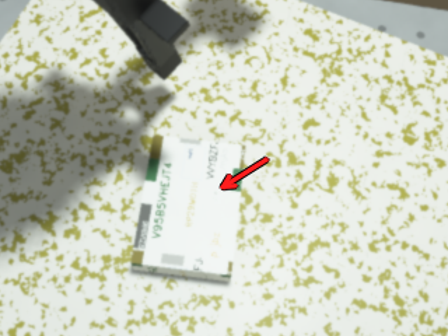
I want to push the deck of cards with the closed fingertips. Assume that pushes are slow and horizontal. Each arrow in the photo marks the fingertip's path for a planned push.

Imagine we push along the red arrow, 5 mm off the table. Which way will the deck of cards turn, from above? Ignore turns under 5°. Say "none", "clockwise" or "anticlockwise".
anticlockwise
